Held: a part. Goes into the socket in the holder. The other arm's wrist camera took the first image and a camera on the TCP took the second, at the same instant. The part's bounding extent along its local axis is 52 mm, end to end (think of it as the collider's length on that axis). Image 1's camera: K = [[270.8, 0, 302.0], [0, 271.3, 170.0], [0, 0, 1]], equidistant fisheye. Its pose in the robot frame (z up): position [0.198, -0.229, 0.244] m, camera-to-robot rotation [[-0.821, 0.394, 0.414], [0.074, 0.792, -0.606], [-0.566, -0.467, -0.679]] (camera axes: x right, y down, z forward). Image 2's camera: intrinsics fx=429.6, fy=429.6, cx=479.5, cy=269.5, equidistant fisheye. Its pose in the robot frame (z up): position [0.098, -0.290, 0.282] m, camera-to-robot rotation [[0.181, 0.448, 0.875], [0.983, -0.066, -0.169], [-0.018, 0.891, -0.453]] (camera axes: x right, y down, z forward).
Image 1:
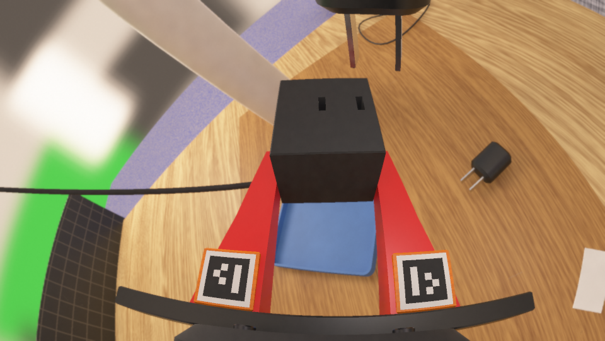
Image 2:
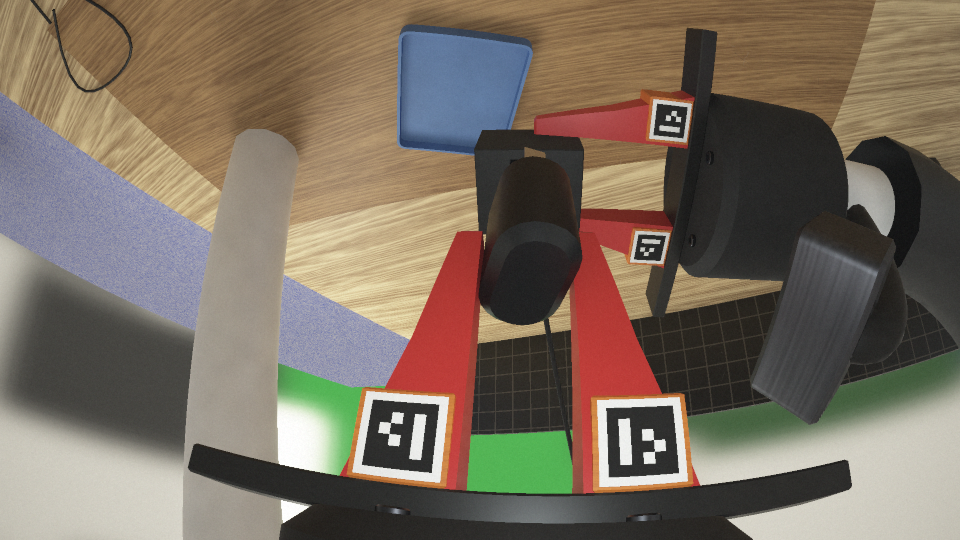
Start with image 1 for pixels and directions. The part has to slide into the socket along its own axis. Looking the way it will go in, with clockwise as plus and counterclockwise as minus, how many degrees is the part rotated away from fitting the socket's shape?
+17°
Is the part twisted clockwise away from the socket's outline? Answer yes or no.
Yes
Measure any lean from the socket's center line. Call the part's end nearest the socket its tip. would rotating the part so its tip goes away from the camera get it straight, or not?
no
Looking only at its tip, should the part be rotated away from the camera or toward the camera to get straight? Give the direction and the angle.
Toward the camera, 2°
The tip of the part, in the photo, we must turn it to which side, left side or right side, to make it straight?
left
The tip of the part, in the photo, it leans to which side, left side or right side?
right
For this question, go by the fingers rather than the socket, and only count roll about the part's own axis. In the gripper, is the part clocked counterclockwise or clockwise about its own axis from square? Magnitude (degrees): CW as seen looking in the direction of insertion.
clockwise, 17 deg
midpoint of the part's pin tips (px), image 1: [376, 64]
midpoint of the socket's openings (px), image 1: [341, 103]
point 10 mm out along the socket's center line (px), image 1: [341, 78]
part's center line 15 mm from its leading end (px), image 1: [374, 16]
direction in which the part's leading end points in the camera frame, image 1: [0.20, 0.58, 0.79]
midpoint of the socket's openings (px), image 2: [520, 180]
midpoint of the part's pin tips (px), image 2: [527, 169]
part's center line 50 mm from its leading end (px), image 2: [528, 279]
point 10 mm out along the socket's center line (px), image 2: [519, 191]
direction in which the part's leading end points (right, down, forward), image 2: [0.09, -0.64, 0.76]
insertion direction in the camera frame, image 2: [0.11, -0.54, 0.83]
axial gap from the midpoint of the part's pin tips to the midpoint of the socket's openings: 16.6 mm
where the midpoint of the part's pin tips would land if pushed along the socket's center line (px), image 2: [528, 153]
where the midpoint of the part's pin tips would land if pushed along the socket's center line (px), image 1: [371, 108]
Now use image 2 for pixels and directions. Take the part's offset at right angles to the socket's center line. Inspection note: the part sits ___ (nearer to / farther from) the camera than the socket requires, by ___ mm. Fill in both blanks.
Nearer to, 9.9 mm
